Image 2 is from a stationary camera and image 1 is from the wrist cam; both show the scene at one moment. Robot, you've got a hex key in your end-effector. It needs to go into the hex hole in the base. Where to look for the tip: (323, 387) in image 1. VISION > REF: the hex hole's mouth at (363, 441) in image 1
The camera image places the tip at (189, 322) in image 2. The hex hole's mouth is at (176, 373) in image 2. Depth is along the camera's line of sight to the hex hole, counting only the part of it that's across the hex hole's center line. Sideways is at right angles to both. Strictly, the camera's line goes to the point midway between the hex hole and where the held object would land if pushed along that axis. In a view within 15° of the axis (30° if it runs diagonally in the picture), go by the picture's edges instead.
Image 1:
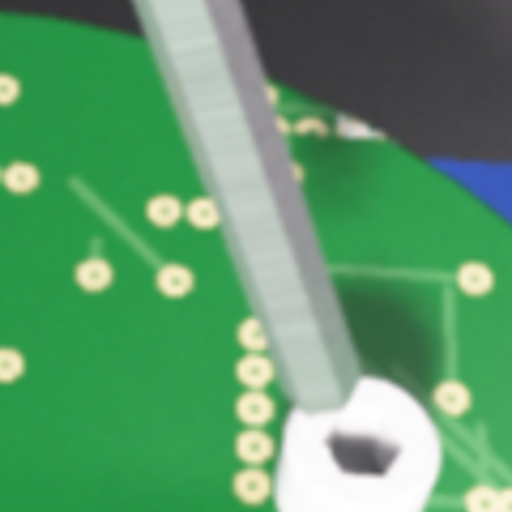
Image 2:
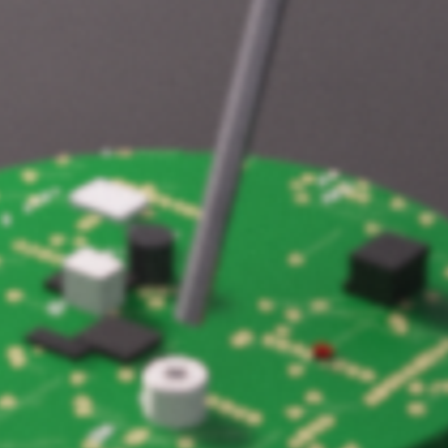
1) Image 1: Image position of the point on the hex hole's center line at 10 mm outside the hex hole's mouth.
(389, 359)

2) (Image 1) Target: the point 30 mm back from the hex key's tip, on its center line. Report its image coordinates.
(200, 42)

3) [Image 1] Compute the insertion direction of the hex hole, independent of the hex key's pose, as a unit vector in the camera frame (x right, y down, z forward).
[0.02, 0.54, 0.84]

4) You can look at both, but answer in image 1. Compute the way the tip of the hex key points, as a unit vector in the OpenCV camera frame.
[0.31, 0.59, 0.75]

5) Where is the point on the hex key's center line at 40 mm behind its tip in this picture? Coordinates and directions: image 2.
(261, 36)

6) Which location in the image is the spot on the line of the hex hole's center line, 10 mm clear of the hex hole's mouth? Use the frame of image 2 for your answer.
(177, 309)

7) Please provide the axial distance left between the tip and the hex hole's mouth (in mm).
7 mm

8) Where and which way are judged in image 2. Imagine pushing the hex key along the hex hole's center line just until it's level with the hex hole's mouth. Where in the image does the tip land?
(188, 364)

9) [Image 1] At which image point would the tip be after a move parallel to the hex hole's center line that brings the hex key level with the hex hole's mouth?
(308, 441)

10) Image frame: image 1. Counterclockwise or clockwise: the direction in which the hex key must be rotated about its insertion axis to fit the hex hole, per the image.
clockwise

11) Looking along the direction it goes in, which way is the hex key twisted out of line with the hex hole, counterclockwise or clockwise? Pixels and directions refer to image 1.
It's twisted 6° counterclockwise out of line.

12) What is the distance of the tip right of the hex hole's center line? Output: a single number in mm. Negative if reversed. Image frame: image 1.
-3

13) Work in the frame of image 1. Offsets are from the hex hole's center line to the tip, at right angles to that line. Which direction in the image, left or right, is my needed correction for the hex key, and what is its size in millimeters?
Right, 3 mm

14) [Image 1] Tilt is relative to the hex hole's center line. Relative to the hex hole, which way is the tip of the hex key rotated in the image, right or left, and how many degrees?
Right, 18 degrees

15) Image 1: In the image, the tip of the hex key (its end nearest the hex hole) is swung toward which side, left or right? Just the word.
right
